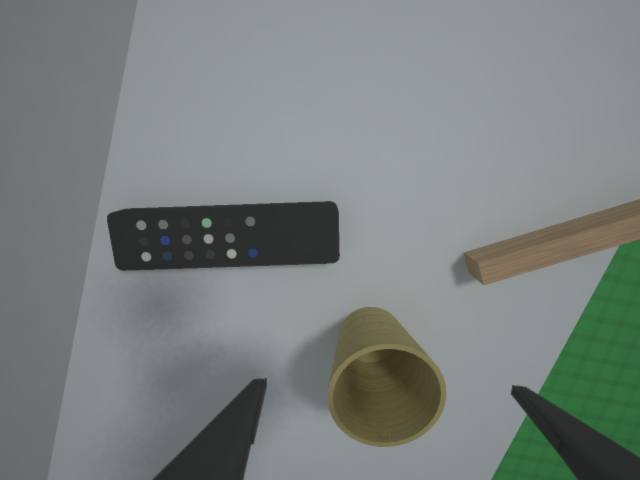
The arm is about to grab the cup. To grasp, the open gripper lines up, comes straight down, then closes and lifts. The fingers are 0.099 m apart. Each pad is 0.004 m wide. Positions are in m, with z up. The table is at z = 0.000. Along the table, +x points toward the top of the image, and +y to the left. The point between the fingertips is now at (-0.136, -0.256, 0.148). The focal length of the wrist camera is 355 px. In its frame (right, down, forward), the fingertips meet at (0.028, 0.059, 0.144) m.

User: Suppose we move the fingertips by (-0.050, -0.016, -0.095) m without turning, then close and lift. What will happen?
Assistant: It's held firmly, and lifts cleanly.

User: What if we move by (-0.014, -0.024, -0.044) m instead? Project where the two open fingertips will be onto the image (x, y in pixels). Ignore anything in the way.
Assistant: (325, 353) and (510, 358)

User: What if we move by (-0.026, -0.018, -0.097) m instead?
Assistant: (315, 327) and (459, 331)

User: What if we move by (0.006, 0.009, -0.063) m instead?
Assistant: (267, 304) and (440, 309)

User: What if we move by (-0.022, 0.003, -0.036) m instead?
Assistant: (273, 376) and (464, 381)

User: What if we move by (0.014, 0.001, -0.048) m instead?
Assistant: (277, 303) and (465, 308)

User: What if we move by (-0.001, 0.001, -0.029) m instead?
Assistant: (273, 346) and (478, 352)

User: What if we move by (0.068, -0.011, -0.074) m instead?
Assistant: (302, 192) and (478, 198)
